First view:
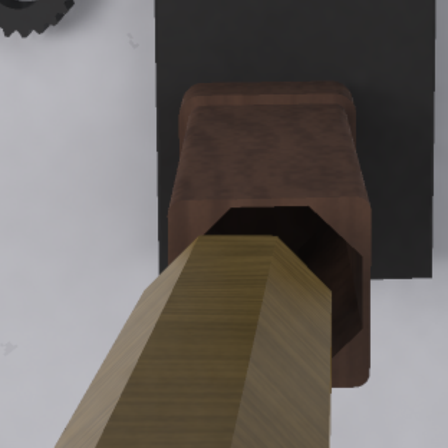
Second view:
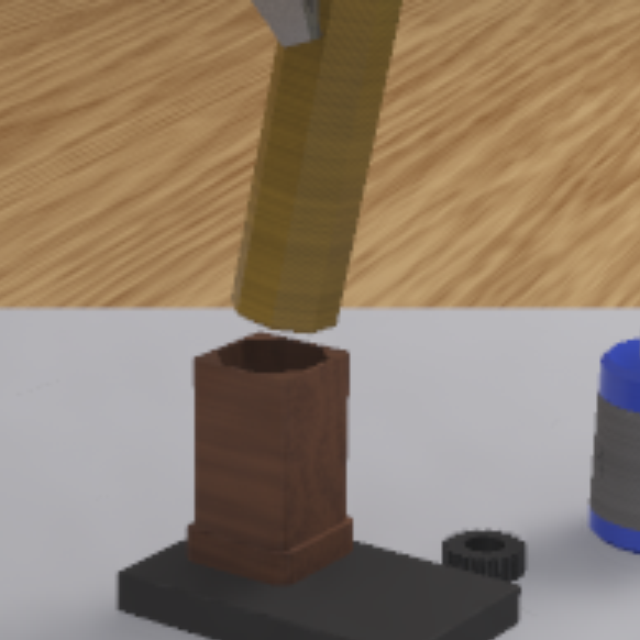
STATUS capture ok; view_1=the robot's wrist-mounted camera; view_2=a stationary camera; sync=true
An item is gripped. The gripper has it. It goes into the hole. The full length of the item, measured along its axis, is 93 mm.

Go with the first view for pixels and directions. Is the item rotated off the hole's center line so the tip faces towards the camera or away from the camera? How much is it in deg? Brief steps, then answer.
If it were straight, the item would be seen about 29° from end-on
It's seen about 20° from end-on
Its rear end leans 29 - 20 = 9° towards the camera, so its tip points away from the camera
Answer: 9° away

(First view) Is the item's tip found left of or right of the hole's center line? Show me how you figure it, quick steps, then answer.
Tip at [238, 329], hole at [270, 295]
Gap along the axis ≈ 9.8 mm
Pushed straight in, it lands at [239, 295]
Its miss has a component of 30.8 px left
Scale that way ≈ 6.58 px/mm
Offset = 30.8 / 6.58 = 4.7 mm
Answer: left

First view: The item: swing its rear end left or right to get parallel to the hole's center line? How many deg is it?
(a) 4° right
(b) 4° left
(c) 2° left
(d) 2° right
a
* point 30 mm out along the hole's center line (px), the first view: [272, 412]
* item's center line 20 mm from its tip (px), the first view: [222, 387]
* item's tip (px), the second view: [283, 315]
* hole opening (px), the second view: [272, 355]
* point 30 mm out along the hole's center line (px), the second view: [273, 242]
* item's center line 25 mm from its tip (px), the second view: [300, 222]
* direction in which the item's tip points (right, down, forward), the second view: [-0.17, 0.85, 0.49]
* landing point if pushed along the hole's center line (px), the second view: [282, 351]

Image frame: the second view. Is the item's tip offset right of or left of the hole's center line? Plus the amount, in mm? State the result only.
2.7 mm right
